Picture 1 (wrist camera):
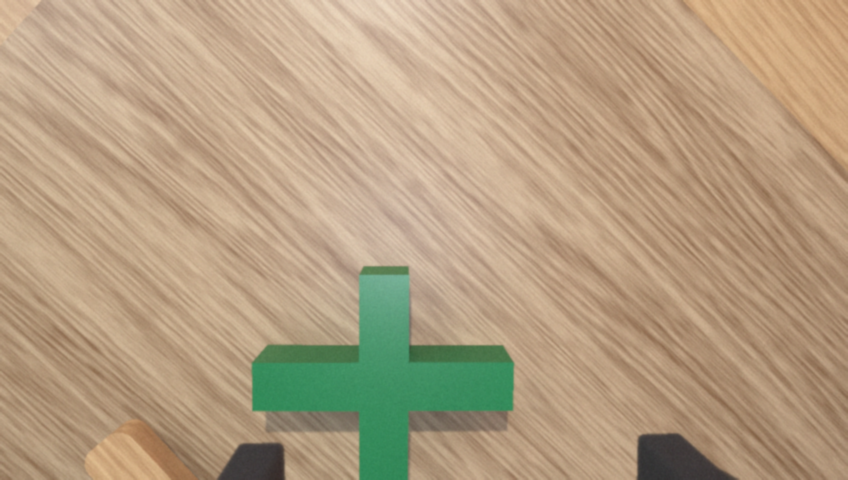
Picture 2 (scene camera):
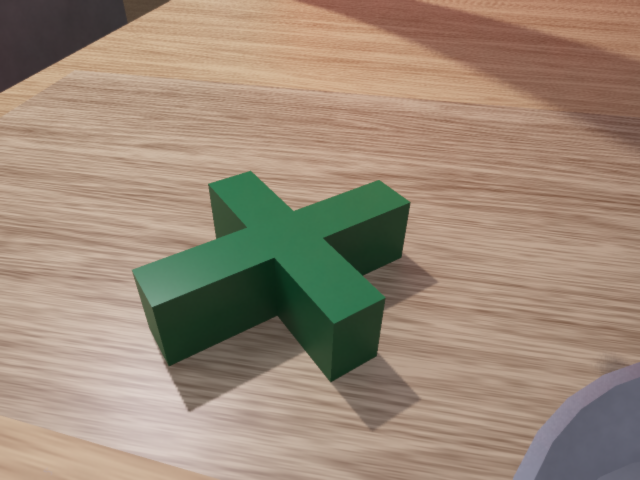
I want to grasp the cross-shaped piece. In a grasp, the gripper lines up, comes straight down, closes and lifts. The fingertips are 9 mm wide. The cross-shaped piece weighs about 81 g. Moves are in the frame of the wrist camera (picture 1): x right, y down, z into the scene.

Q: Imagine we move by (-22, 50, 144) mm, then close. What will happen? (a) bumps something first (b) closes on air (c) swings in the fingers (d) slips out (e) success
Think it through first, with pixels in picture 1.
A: Open fingertips: (309, 467) and (465, 463)
Their height above the table: 18 mm
Way in: clear.
The fingers overlap it by 10 mm from their tips.
Width at the pads: 18 mm
Once gripped, the pads press on it head-on.
Weight: about 81 g
Center of mass: (384, 376), 36 mm horizontally from the middle of where it's gripped
The pads can hold that.
Answer: e

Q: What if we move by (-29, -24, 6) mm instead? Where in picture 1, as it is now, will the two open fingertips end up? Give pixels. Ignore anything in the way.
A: (138, 333) and (472, 327)
